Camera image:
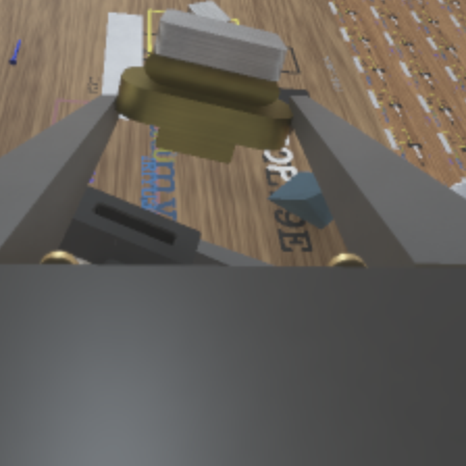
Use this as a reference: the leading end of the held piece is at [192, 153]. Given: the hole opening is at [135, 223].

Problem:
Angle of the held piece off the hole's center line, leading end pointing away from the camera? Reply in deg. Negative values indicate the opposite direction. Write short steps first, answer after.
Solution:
If it were straight, the held piece would be seen about 68° from end-on
It's seen about 69° from end-on
Its back end leans 69 - 68 = 1° further from the camera, so its leading end points nearer to the camera
So: -1

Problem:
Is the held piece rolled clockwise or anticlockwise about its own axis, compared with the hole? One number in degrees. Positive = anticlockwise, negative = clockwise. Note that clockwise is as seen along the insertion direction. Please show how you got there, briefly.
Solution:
Across its leading end, its midline runs from [156, 145] to [228, 161]
Matched to the hole, that would run from [157, 144] to [228, 163]
So it's rolled about 6° anticlockwise
So: 6

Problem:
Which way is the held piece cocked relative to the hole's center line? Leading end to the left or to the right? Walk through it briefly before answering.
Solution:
Leading end at [192, 153]
30 mm back along its center line: [214, 64]
If it were straight, that would be at [226, 68]
The difference has a component of 12.8 px to the left
At about 3.26 px/mm, that's 12.8 / 3.26 = 3.9 mm
Its back end leans asin(3.9 / 30) = 7° that way, so its leading end points to the right
So: Right

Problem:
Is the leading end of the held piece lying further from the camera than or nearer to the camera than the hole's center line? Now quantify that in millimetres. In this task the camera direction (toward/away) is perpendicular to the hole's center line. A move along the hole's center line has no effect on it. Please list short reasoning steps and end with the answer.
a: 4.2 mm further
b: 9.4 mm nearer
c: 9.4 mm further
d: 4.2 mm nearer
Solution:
Leading end at [192, 153], hole at [135, 223]
Gap along the axis ≈ 25.2 mm
Pushed straight in, it lands at [166, 219]
Its miss has a component of 15.0 px further from the camera
Scale that way ≈ 1.59 px/mm
Offset = 15.0 / 1.59 = 9.4 mm
So: c

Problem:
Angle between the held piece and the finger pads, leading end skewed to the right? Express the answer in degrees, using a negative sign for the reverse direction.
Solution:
-13

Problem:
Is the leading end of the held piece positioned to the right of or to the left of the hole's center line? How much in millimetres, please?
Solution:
8.9 mm right

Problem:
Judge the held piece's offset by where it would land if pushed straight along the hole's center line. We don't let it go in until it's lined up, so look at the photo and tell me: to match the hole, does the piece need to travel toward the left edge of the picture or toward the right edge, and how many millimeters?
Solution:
Toward the left edge, 8.9 mm
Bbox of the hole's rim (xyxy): [92, 202, 176, 244]
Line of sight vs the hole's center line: 59 degrees
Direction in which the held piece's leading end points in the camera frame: [-0.23, 0.94, 0.24]
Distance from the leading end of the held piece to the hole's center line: 13.0 mm
